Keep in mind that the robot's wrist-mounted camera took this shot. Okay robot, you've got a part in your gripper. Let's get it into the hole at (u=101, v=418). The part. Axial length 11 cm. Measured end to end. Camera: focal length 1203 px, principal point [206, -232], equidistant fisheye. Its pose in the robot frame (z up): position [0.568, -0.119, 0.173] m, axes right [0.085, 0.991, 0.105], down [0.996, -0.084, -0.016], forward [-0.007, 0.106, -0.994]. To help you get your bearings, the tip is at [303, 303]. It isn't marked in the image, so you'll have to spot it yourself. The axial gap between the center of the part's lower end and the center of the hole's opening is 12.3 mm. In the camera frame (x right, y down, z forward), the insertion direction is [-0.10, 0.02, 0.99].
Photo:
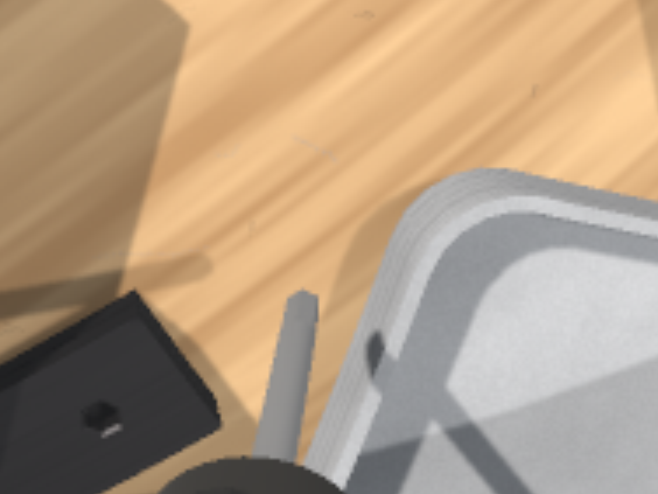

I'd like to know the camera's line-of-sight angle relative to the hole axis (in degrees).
30
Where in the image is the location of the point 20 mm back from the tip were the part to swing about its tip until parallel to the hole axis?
[333, 368]
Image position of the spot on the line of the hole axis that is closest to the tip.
[104, 460]
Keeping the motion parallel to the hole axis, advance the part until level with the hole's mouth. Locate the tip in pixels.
[288, 269]
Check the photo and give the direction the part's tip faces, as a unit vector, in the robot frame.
[0.00, 0.26, -0.97]
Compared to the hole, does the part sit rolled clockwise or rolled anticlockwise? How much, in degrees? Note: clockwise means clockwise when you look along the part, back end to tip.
Hard to tell from this view: somewhere between 1° clockwise and 30° anticlockwise. I'd look again from closer, or from another side.
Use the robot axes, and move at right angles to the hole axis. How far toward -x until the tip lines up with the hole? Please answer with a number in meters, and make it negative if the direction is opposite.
-0.022
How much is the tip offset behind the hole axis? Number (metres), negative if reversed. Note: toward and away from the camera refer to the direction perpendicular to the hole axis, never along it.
-0.019
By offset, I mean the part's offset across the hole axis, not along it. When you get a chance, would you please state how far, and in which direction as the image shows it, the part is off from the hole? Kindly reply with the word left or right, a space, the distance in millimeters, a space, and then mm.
right 32 mm
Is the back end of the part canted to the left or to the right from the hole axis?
left
